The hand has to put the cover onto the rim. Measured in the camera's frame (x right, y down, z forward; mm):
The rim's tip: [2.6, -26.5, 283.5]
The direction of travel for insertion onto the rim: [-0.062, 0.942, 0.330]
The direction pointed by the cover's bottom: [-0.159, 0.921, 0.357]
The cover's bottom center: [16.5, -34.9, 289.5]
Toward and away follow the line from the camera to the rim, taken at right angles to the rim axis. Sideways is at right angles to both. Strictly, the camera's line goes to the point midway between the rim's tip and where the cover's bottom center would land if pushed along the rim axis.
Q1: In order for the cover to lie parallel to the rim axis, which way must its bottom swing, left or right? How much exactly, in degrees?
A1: right, 6 deg
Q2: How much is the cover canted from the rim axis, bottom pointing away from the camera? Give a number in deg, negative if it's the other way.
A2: 2
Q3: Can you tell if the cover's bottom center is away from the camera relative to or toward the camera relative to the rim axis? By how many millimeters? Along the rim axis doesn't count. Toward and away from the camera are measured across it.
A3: away, 9 mm
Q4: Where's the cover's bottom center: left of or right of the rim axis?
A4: right
